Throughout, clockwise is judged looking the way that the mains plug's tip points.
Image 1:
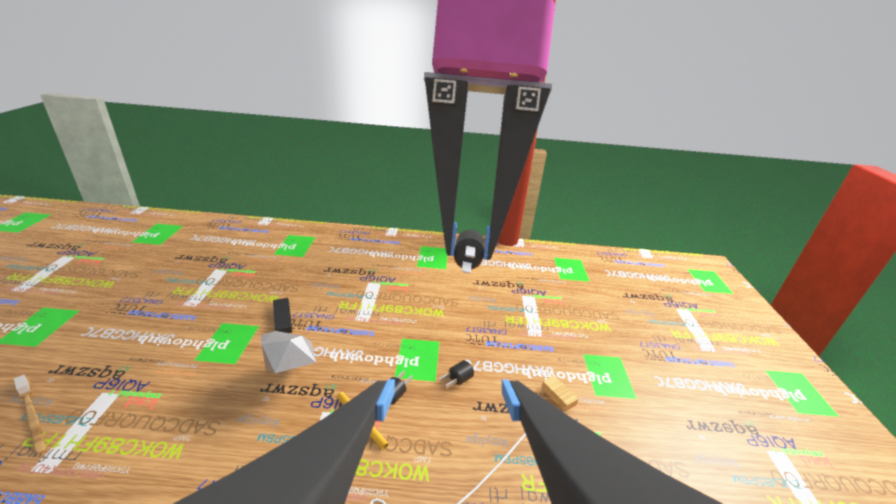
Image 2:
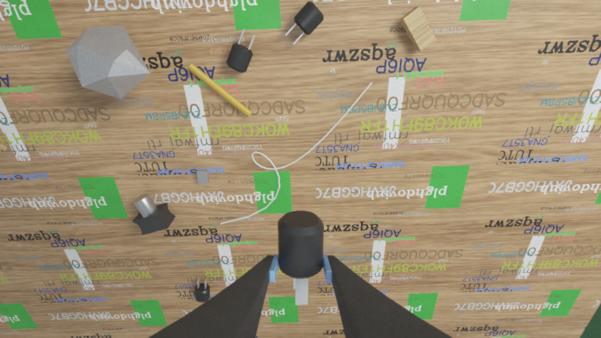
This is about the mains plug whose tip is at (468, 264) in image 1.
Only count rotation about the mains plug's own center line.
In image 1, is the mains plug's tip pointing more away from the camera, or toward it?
toward
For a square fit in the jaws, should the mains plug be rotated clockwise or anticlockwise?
clockwise
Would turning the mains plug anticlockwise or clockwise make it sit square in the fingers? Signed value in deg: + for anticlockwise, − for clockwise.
-6
